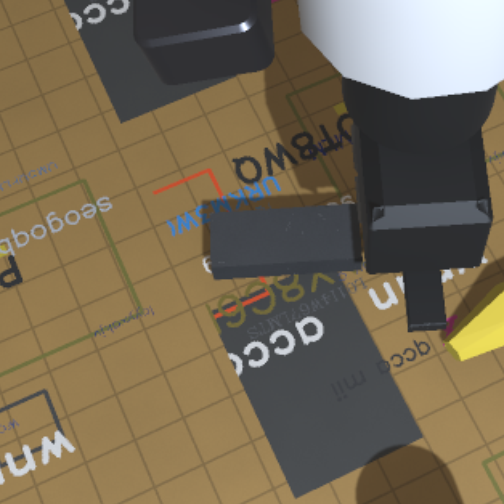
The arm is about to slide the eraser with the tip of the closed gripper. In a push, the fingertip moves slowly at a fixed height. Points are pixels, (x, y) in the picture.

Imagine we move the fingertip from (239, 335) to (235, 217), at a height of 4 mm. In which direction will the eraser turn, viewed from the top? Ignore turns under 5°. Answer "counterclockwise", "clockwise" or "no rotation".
clockwise
